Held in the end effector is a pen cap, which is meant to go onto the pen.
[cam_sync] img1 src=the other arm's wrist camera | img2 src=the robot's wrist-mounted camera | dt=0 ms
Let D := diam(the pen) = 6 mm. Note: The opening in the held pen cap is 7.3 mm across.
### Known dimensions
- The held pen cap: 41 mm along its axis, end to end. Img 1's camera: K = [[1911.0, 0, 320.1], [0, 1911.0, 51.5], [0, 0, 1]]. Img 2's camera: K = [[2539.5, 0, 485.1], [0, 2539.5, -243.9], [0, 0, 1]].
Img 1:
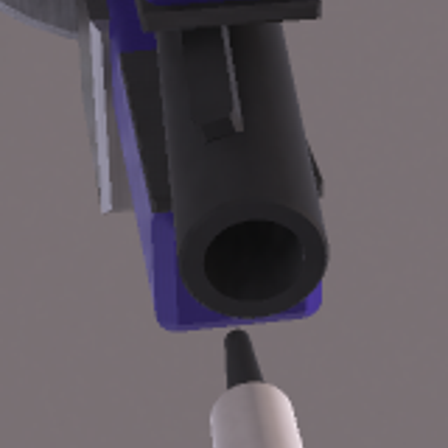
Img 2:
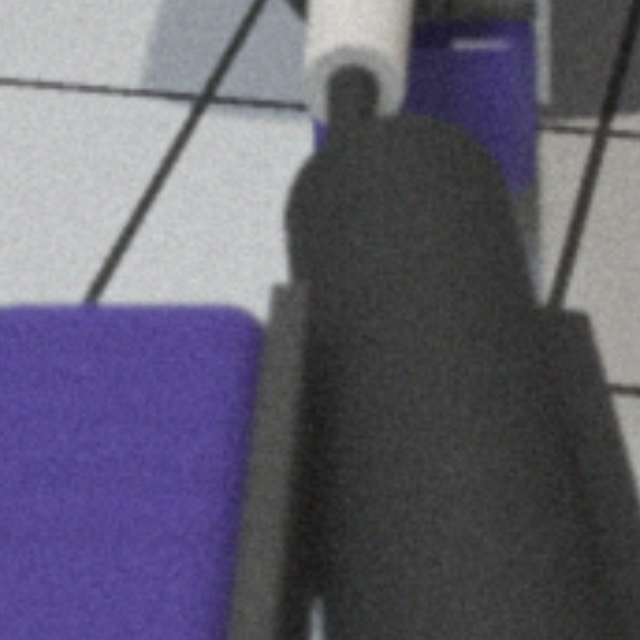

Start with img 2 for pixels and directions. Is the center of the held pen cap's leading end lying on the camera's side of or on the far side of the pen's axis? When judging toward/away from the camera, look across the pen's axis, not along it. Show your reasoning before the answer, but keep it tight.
Img 2: leading end at (397, 211), pen at (344, 181)
Img 1: leading end at (254, 261), pen at (237, 340)
Let g be the gap along the axis, d the offset away from img 2's camera, and s the offset to the right in img 2
s ≈ 2.7 mm
In img 2 it looks 1.2 mm out along the axis: 0.53 g + 0.85 d - 0.02 s = 1.2
In img 1 it looks 2.3 mm across the axis (right is positive): -1.0 d + 0.05 s = 2.3
Solving: g = 5.8 mm, d = -2.2 mm
=> Camera's side
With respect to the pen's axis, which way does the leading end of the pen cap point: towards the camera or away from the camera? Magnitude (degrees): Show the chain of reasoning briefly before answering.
Leading end at (397, 211)
20 mm back along its center line: (441, 469)
If it were straight, that would be at (382, 479)
The difference has a component of 11.8 px towards the camera
At about 20.19 px/mm, that's 11.8 / 20.19 = 0.6 mm
Its tail end leans asin(0.6 / 20) = 2° that way, so its leading end points away from the camera
=> 2° away
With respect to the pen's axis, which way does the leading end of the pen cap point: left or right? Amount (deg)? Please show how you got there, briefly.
Leading end at (397, 211)
20 mm back along its center line: (441, 469)
If it were straight, that would be at (382, 479)
The difference has a component of 57.8 px right
At about 24.64 px/mm, that's 57.8 / 24.64 = 2.3 mm
Its tail end leans asin(2.3 / 20) = 7° that way, so its leading end points left
=> 7° left
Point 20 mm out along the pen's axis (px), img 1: (211, 204)
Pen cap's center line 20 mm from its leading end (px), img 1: (231, 112)
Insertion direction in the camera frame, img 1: [0.14, 0.40, -0.91]
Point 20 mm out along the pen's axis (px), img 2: (322, 429)
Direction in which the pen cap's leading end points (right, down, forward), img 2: [-0.12, -0.36, 0.93]
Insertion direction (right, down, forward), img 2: [0.00, -0.38, 0.93]
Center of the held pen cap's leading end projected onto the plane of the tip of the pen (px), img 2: (400, 148)
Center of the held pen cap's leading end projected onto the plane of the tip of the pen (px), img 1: (263, 303)
